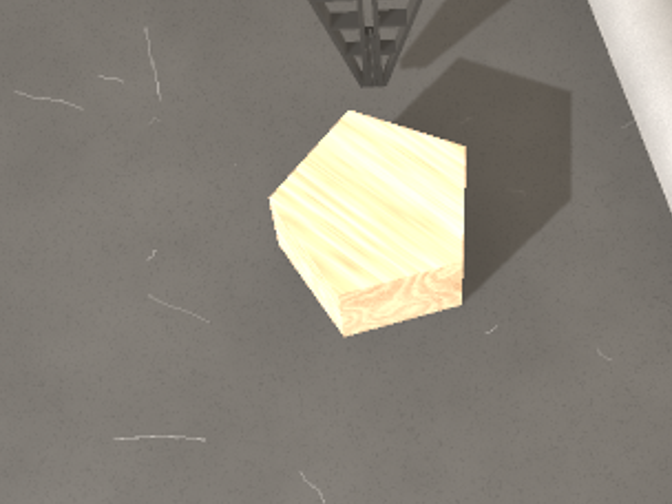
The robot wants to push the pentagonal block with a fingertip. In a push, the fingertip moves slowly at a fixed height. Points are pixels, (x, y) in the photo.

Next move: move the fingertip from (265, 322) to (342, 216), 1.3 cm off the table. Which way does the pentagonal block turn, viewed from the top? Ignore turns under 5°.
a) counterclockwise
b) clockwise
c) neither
b
